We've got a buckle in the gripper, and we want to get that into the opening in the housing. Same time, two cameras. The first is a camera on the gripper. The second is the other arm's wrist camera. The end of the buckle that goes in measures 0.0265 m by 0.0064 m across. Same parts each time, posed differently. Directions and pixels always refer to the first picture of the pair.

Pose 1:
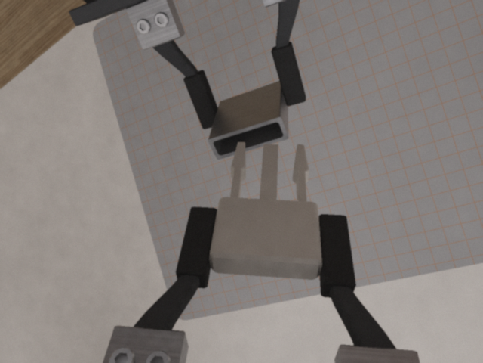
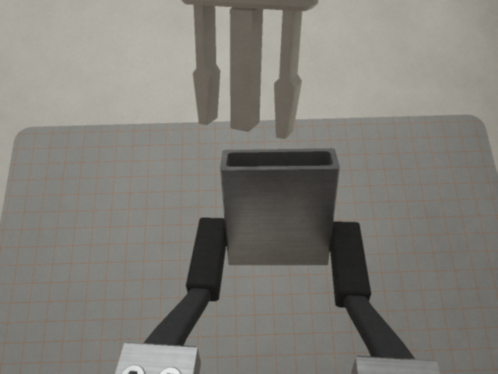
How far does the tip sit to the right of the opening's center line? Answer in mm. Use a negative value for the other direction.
9
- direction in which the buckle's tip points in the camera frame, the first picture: [0.10, -0.69, 0.72]

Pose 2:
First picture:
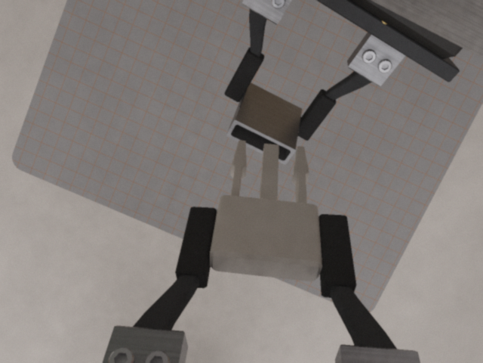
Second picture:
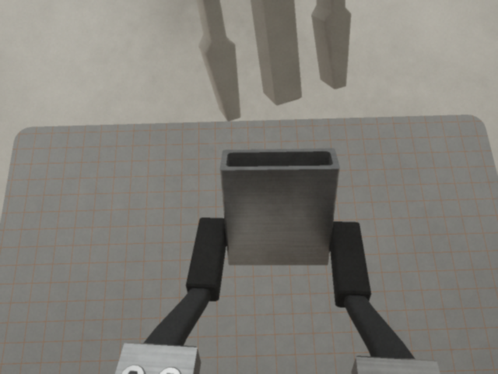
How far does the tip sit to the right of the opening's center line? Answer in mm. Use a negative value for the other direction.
4
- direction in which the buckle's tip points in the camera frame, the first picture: [0.10, -0.69, 0.72]

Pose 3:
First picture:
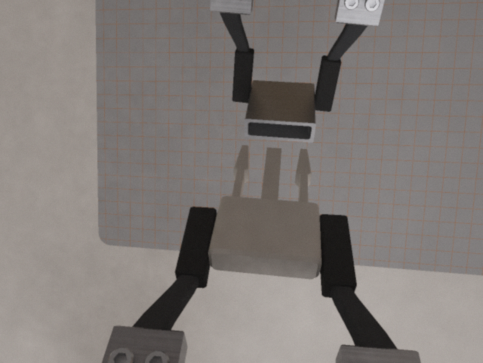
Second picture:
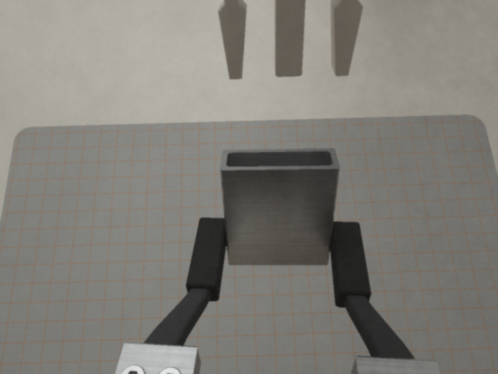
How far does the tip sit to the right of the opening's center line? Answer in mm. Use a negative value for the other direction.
-1
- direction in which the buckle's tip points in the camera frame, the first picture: [0.13, -0.65, 0.75]

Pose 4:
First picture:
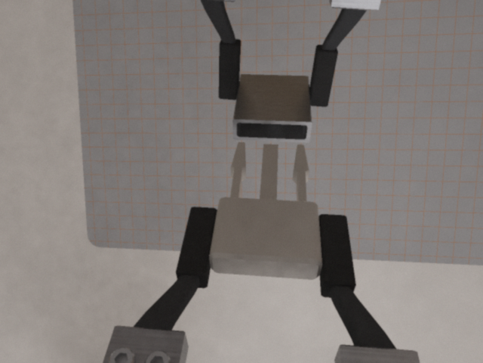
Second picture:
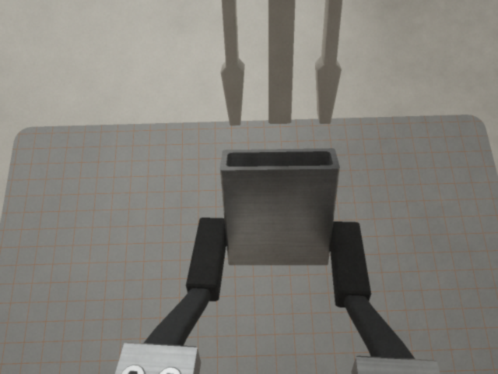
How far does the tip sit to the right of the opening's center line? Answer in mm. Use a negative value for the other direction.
0
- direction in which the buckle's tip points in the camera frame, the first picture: [0.10, -0.69, 0.72]

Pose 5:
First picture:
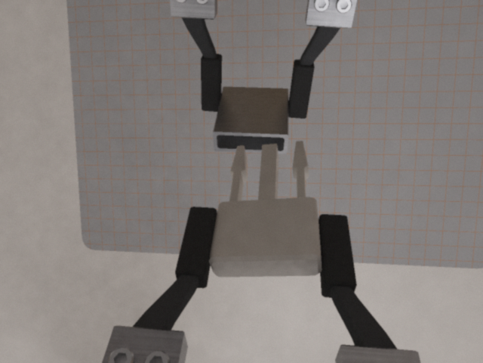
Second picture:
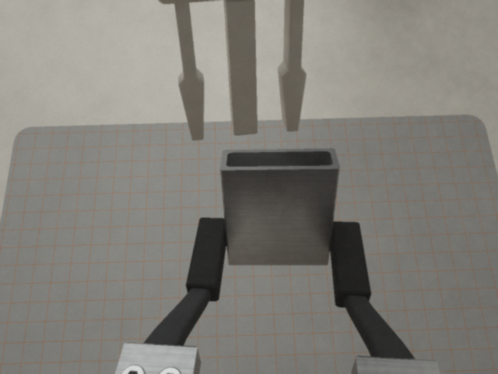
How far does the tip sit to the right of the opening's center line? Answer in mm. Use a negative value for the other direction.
8
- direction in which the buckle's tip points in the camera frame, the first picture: [0.10, -0.69, 0.72]
